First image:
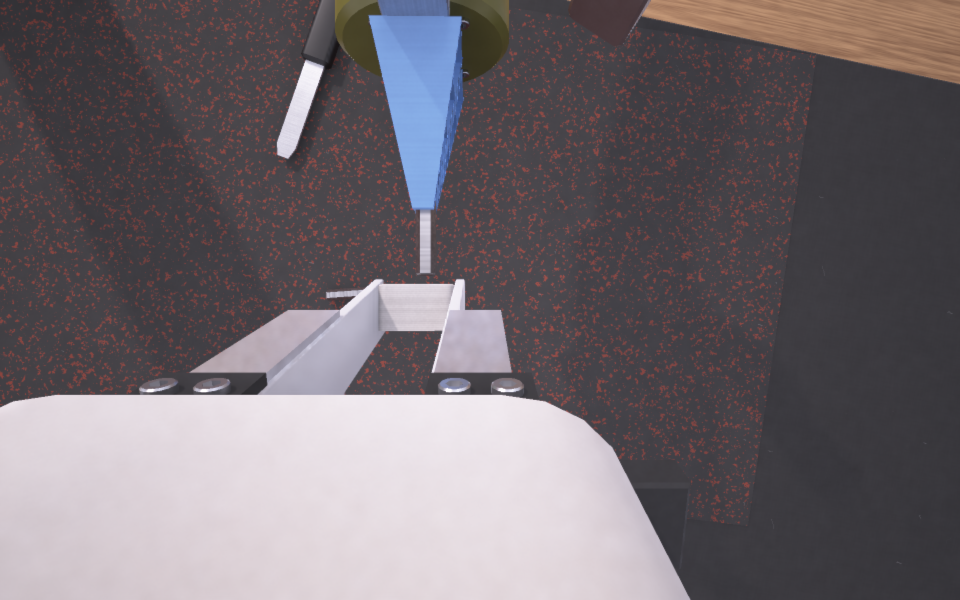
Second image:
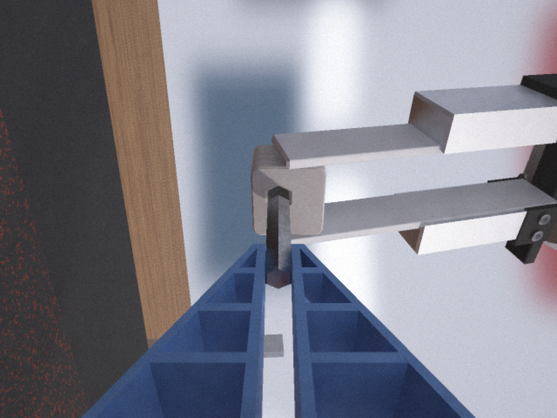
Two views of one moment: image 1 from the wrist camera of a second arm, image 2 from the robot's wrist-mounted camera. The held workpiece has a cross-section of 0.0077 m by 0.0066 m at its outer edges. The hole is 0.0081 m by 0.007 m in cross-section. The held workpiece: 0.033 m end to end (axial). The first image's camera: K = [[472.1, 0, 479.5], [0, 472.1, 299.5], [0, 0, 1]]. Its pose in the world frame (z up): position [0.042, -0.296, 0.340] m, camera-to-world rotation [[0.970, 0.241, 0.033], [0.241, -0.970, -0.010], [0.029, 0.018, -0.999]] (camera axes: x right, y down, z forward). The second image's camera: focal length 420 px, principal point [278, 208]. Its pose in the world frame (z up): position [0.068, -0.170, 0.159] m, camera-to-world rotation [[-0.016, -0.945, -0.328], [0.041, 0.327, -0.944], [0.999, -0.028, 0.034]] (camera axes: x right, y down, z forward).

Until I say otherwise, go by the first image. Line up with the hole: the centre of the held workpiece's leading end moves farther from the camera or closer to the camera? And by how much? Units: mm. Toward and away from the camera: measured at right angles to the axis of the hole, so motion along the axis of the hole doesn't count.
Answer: 0.0 mm

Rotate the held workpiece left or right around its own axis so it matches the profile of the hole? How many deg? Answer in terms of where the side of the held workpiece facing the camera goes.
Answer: 0 degrees
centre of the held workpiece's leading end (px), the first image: [426, 274]
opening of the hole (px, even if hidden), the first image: [426, 286]
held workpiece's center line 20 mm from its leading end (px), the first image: [425, 221]
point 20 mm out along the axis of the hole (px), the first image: [425, 232]
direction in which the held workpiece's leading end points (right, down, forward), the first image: [0.01, 1.00, -0.03]
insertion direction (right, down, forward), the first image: [0.01, 1.00, -0.03]
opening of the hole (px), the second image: [278, 197]
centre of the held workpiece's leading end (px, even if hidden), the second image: [278, 204]
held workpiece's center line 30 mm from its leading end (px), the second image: [278, 269]
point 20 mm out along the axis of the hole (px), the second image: [278, 235]
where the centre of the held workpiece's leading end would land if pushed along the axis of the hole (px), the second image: [278, 197]
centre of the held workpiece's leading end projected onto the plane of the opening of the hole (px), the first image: [426, 286]

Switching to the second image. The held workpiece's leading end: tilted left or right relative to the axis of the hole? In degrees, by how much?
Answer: 0 degrees
